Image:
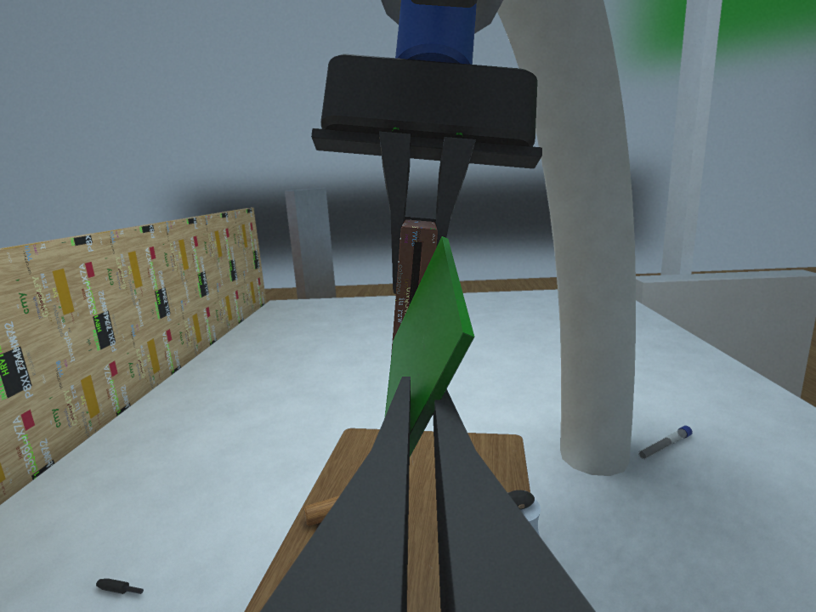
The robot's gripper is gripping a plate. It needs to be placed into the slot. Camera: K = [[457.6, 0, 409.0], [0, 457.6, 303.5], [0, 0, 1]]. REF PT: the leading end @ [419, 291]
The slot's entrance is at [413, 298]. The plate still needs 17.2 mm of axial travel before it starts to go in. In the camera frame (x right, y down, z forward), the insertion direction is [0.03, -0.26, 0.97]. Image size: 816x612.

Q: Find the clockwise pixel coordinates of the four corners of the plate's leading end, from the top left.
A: [441, 235], [448, 238], [398, 342], [393, 340]
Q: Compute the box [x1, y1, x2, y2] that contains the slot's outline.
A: [405, 241, 422, 351]
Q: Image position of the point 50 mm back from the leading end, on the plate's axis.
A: [420, 340]
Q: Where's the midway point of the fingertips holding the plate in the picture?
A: [421, 386]
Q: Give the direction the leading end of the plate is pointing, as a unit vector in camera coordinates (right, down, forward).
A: [0.02, -0.37, 0.93]
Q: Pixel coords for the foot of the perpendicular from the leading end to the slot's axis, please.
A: [412, 307]
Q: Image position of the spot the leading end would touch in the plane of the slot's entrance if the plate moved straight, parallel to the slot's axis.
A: [419, 283]
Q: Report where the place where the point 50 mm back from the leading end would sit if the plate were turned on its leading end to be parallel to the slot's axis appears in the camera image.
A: [418, 325]
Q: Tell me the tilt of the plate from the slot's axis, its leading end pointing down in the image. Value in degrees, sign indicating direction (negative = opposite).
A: -7
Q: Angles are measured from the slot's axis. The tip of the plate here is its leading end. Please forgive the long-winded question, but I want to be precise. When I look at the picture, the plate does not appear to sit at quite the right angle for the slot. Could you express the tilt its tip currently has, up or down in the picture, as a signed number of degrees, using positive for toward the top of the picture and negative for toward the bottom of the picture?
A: +7°
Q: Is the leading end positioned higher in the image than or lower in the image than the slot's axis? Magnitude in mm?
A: Higher, 7.3 mm
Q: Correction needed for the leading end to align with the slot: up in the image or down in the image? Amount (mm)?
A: Down, 7.3 mm
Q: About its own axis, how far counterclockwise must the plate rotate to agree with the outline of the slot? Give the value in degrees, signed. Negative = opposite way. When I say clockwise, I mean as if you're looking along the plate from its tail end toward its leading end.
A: +19
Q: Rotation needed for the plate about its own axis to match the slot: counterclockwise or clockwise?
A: Counterclockwise
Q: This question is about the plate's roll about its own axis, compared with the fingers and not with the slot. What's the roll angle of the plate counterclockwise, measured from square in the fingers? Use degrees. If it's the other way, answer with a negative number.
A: -24
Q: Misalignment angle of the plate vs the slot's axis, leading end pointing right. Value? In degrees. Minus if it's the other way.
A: -1
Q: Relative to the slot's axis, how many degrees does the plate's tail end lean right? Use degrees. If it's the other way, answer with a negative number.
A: +1
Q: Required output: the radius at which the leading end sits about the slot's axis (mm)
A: 7.9 mm
